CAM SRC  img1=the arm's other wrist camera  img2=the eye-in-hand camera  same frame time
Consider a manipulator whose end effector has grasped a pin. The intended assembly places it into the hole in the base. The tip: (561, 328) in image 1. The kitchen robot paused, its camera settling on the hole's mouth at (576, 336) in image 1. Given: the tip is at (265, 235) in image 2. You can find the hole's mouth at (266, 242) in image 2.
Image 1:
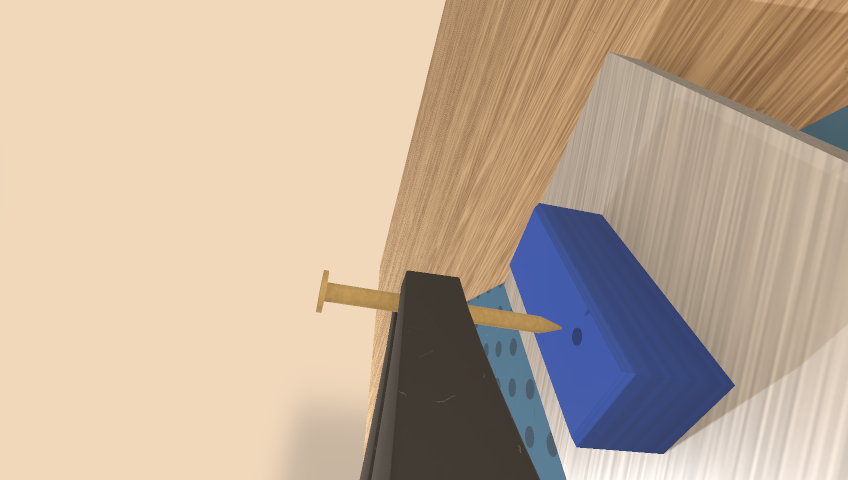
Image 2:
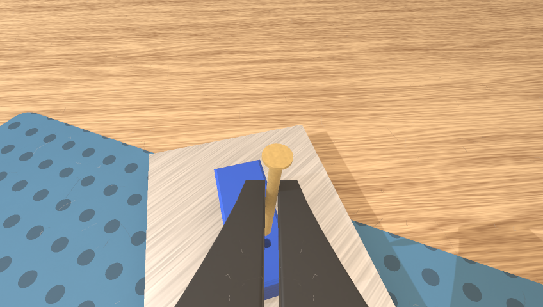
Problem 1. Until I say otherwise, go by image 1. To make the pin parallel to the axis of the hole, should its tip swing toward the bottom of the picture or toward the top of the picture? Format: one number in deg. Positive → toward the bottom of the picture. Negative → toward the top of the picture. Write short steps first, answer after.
Tip at (561, 328)
50 mm back along its center line: (345, 294)
If it were straight, that would be at (343, 299)
The difference has a component of 4.7 px toward the top of the picture
At about 4.93 px/mm, that's 4.7 / 4.93 = 1.0 mm
Its back end leans asin(1.0 / 50) = 1° that way, so its tip points toward the bottom of the picture
Answer: -1
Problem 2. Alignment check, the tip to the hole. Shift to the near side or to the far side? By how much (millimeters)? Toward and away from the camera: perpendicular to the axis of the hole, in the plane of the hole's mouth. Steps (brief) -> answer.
Image 1: tip at (561, 328), hole at (576, 336)
Image 2: tip at (265, 235), hole at (266, 242)
Let g be the gap along the axis, d the offset away from image 1's camera, and s the offset downward in image 1
s ≈ -1.4 mm
In image 1 it looks 3.4 mm out along the axis: 0.85 g + 0.52 d = 3.4
In image 2 it looks -0.4 mm across the axis (right is positive): -0.84 d - 0.55 s = -0.4
Solving: g = 3.1 mm, d = 1.4 mm
Answer: near side, 1.4 mm
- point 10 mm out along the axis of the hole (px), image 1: (536, 331)
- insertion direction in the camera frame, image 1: [0.97, 0.16, 0.17]
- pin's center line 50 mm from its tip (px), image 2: (275, 166)
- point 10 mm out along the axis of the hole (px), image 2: (266, 233)
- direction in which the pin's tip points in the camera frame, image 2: [-0.07, 0.63, 0.77]
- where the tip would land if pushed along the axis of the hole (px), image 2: (265, 238)
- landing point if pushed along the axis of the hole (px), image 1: (574, 329)
